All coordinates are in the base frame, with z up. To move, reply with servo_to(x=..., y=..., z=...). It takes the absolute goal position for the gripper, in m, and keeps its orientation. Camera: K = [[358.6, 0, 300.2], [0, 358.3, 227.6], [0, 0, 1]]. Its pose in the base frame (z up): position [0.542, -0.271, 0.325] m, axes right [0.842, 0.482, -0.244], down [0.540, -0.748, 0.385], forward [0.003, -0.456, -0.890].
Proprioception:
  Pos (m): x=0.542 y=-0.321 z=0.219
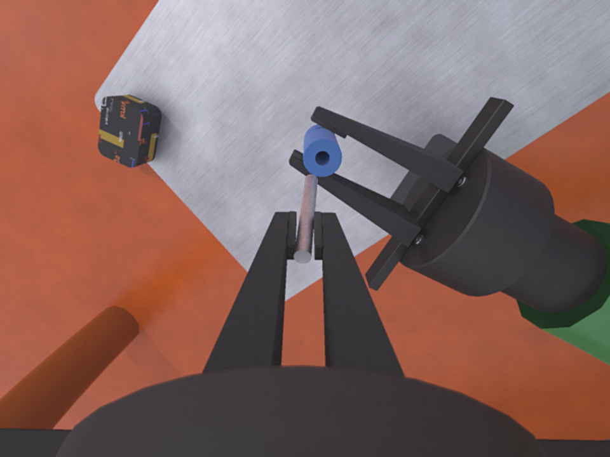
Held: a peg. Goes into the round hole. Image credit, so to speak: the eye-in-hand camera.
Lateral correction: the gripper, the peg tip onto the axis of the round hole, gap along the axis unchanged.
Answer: servo_to(x=0.543, y=-0.313, z=0.218)
